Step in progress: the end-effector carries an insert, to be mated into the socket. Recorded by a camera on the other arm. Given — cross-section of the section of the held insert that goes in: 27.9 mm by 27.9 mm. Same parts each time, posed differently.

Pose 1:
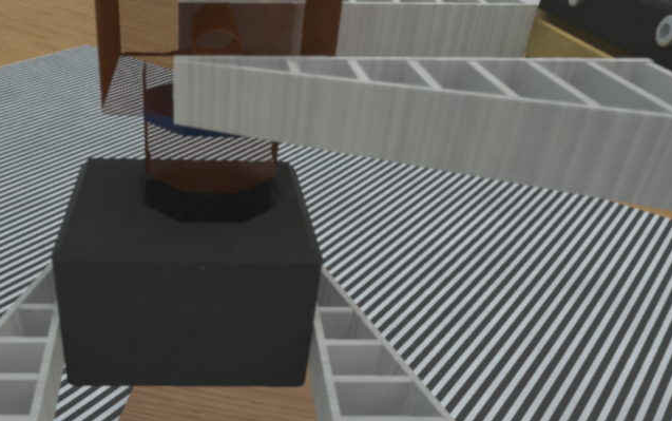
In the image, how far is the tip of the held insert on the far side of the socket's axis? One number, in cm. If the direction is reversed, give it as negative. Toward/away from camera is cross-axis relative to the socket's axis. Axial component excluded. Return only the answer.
0.00
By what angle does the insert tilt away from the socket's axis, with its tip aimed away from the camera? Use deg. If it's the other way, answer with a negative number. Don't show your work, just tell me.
0
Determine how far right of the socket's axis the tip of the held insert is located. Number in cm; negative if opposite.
0.00
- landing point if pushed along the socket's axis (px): [209, 189]

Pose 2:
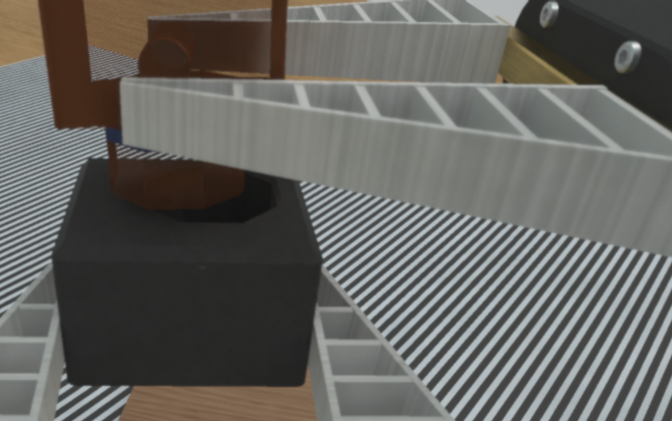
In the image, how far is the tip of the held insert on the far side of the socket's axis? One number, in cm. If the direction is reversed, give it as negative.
-0.42
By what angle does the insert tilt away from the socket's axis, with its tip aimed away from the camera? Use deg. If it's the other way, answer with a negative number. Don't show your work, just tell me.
-5
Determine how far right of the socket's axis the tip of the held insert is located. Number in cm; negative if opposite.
-0.67
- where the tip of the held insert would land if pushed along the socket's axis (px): [179, 197]

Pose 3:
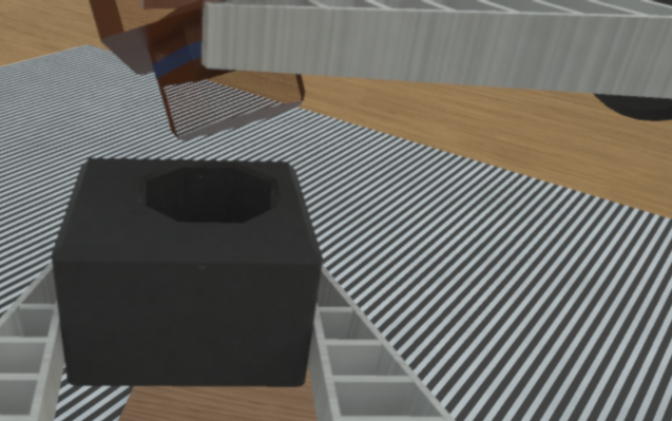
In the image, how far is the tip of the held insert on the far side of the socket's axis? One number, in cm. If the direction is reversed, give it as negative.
-0.16
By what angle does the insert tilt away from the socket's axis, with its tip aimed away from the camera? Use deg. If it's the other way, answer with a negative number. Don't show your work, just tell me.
-24
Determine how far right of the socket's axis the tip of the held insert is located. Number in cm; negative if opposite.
0.60
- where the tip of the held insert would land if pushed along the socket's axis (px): [235, 194]

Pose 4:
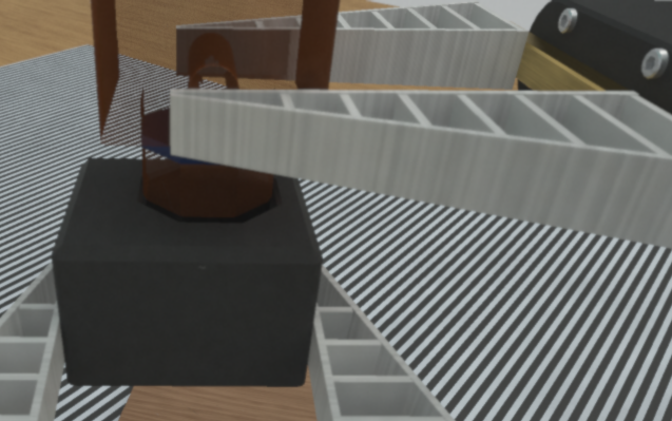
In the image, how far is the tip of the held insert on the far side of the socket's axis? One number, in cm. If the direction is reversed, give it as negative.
-0.05
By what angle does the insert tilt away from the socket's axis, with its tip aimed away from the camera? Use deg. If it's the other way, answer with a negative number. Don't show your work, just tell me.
0
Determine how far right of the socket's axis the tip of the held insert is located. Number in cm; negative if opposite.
-0.06
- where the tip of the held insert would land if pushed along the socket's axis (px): [207, 190]

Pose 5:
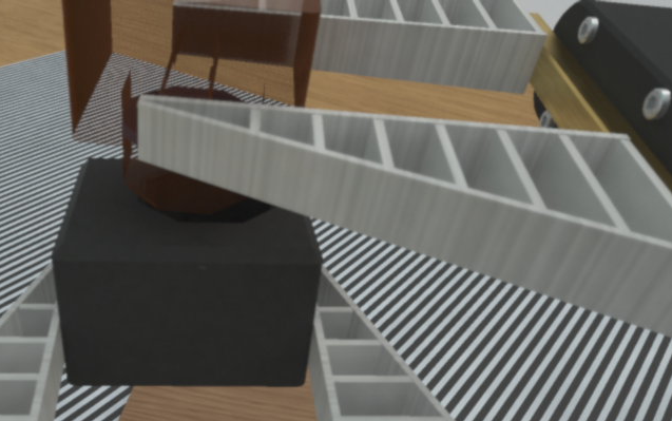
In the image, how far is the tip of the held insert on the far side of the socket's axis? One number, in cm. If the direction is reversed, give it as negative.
-0.06
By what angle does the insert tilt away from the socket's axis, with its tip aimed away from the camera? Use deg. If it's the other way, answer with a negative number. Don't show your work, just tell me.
7
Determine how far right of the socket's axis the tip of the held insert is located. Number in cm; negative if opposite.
-0.44
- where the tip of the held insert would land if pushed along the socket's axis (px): [190, 190]
